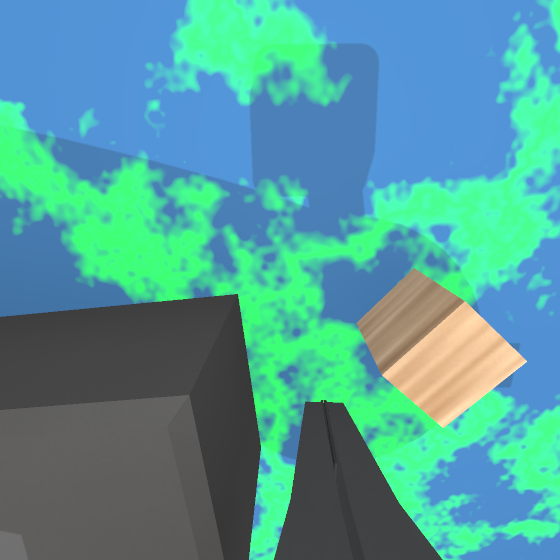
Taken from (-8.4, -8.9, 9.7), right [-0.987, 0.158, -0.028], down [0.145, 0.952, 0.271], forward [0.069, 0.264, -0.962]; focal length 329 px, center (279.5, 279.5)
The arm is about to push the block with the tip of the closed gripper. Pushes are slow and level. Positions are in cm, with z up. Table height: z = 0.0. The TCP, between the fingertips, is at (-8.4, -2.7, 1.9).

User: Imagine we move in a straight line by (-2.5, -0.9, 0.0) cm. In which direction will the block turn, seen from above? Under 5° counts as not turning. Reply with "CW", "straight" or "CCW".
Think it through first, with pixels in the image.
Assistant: The push goes from (322, 417) to (413, 377).
In the image, it goes mostly right.
The center of mass is at (427, 339). Projected to the push's height, it's at (433, 346).
The push's line passes below the center of mass.
Pushing right, below the center of mass, turns it counterclockwise.
Answer: CCW

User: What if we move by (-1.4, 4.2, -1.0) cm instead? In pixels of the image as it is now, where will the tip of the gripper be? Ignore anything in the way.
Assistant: (376, 499)
